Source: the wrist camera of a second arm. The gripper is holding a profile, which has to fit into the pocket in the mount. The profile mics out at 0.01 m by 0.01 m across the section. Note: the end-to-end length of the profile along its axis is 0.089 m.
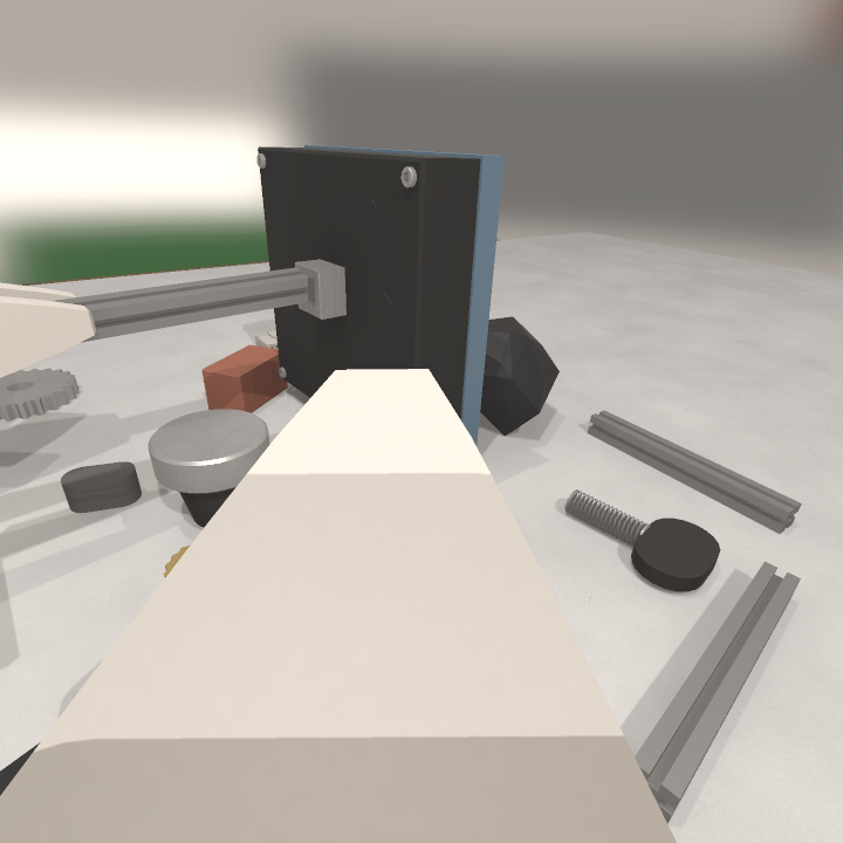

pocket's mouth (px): (307, 290)
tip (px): (302, 284)
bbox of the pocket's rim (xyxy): [300, 274, 315, 307]
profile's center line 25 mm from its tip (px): (238, 294)
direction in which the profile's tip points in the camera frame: [0.79, -0.29, 0.55]
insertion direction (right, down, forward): [0.77, -0.28, 0.58]
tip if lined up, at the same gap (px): (300, 291)
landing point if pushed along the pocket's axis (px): (308, 283)
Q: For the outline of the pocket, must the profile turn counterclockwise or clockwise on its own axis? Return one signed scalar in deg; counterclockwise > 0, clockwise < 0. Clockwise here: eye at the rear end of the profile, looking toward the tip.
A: 11
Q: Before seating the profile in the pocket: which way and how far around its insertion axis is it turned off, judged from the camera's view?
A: clockwise 11°
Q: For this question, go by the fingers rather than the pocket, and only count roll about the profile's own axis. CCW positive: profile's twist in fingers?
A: -11°
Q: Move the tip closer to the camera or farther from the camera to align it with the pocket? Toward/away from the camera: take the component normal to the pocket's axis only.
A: farther
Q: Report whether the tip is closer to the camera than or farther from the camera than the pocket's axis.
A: closer
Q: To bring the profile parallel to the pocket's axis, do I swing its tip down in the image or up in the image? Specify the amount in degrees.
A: 1 degree down
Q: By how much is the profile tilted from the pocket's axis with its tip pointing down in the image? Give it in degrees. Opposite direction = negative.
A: -1
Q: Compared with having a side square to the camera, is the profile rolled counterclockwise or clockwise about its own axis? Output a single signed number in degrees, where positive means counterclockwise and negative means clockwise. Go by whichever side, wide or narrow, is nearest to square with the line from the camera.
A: -26
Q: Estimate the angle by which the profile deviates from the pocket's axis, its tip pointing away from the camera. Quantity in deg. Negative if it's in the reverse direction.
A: -2
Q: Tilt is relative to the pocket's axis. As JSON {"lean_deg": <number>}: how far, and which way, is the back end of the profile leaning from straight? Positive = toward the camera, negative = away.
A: {"lean_deg": -2}
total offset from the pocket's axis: 0.33 cm
